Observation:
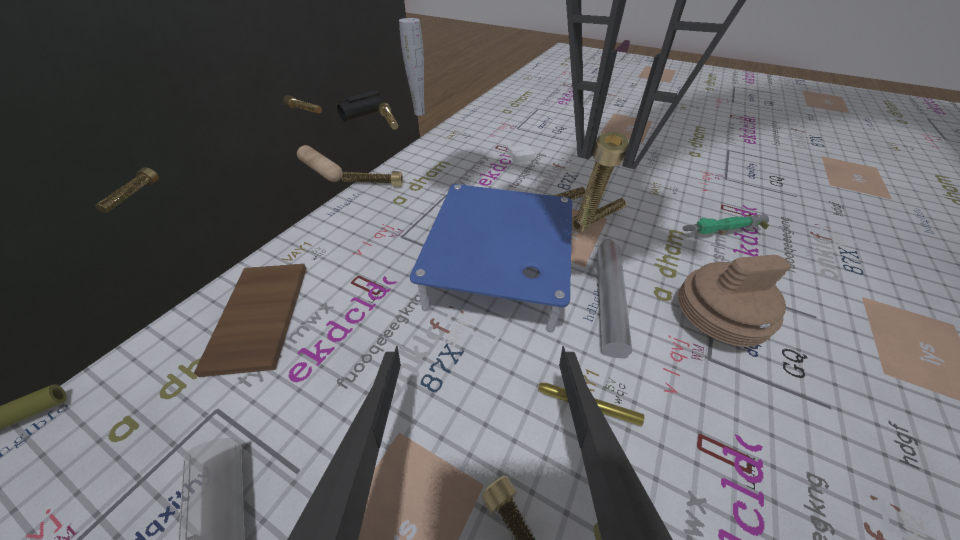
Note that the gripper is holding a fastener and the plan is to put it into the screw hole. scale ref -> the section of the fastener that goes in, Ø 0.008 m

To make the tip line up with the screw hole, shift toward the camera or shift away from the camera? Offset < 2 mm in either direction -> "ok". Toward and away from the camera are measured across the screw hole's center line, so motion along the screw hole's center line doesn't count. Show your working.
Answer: Tip at [584, 219], screw hole at [531, 270]
Gap along the axis ≈ 25.0 mm
Pushed straight in, it lands at [573, 255]
Its miss has a component of 23.7 px away from the camera
Scale that way ≈ 1.27 px/mm
Offset = 23.7 / 1.27 = 18.7 mm
Answer: toward
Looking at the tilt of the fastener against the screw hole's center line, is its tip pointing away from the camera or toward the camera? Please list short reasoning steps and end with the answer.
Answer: If it were straight, the fastener would be seen about 54° from end-on
It's seen about 40° from end-on
Its top leans 54 - 40 = 14° toward the camera, so its tip points away from the camera
Answer: away
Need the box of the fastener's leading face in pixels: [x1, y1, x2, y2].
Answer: [576, 213, 591, 226]
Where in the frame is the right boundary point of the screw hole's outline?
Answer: [540, 272]
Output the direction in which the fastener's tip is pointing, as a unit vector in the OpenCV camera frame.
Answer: [0.03, 0.50, 0.87]
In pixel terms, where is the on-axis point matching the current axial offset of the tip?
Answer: [537, 234]
